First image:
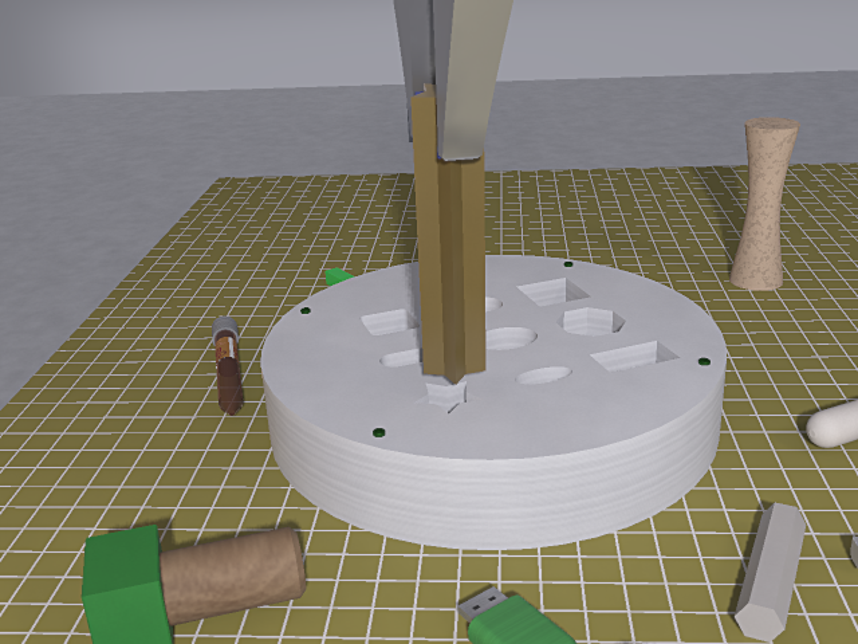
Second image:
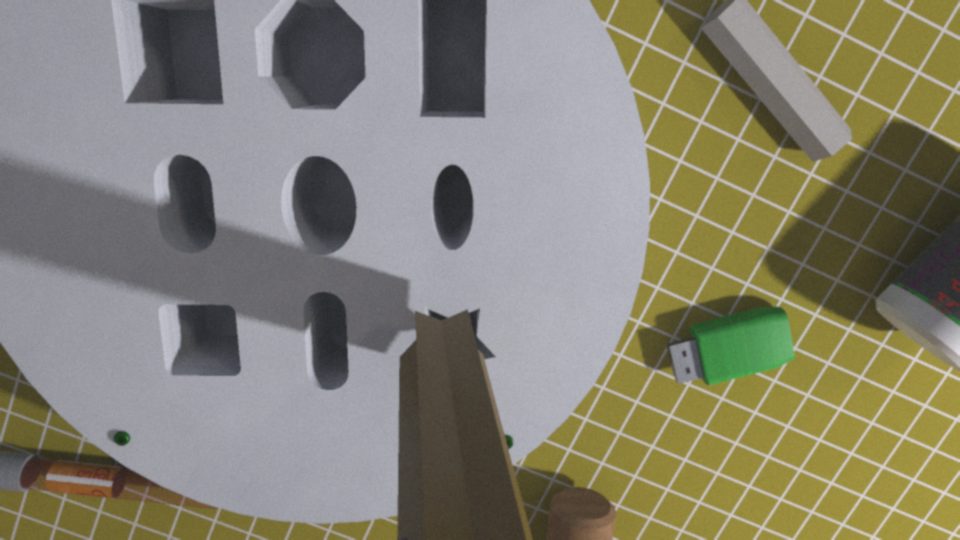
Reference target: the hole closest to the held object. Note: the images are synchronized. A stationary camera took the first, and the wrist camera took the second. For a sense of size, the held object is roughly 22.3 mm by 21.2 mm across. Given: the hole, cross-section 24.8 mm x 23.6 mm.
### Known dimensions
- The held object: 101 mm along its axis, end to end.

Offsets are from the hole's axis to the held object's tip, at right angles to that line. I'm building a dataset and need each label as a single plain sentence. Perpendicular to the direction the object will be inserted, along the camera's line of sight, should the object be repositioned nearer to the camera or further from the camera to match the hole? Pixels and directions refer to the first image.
It should be repositioned nearer to the camera.
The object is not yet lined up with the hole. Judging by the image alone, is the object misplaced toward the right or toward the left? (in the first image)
Toward the right
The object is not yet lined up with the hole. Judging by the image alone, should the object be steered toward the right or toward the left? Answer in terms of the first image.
Toward the left
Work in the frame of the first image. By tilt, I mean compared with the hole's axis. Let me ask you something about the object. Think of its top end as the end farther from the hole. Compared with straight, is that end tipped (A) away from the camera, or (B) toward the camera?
B
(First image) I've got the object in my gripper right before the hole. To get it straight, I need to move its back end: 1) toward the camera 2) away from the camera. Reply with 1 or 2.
2
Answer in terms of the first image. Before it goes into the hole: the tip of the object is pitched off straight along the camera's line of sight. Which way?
Away from the lens
